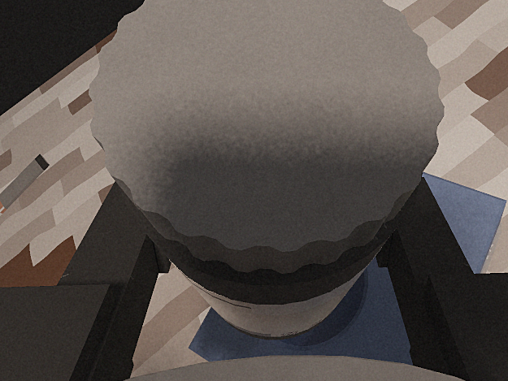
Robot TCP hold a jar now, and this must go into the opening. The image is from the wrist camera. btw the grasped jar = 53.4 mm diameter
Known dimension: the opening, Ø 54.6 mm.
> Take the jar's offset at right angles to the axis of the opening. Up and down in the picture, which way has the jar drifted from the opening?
Down
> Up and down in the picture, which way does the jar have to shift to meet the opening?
Up
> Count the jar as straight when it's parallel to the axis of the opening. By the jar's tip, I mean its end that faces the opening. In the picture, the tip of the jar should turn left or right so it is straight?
right
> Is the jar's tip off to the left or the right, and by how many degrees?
The left, 20°
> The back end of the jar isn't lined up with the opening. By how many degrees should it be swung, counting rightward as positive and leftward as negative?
-20°
